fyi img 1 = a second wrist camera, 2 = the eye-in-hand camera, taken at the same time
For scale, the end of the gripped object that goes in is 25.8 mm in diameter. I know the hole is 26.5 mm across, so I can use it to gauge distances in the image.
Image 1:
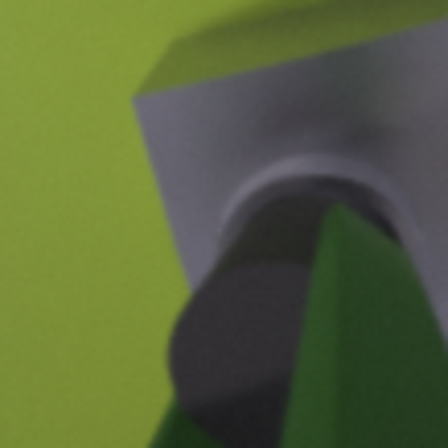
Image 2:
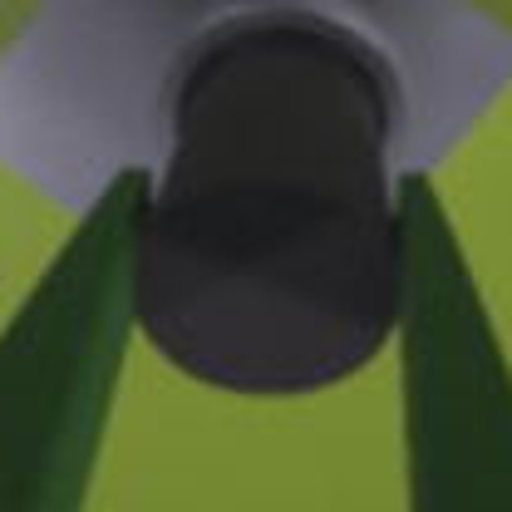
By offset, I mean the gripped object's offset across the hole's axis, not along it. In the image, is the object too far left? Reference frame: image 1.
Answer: Yes
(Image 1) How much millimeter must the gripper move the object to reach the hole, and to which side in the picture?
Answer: 1.1 mm to the right
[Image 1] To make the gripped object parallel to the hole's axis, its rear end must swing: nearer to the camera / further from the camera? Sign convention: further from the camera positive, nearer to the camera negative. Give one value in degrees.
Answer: 3
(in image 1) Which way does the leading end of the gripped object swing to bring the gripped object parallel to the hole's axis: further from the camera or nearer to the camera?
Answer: Nearer
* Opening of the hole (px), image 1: [318, 271]
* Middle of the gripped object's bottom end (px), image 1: [311, 271]
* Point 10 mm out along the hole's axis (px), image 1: [316, 299]
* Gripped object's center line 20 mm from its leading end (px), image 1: [294, 322]
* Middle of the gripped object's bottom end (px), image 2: [281, 138]
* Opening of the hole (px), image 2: [280, 125]
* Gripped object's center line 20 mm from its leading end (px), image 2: [273, 221]
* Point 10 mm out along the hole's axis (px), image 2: [276, 156]
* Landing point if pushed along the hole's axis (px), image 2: [282, 134]
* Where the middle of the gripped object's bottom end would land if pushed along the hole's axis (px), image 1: [311, 267]
